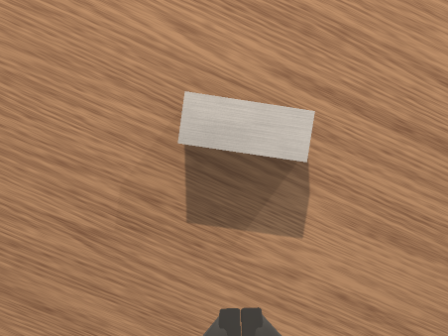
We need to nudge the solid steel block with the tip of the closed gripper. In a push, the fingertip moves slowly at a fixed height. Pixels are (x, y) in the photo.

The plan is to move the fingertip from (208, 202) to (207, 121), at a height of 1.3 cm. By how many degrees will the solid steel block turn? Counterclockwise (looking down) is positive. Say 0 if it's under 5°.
-30

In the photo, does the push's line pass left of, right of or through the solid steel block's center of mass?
Left of it

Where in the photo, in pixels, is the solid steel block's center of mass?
(245, 127)

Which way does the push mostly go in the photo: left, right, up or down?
up
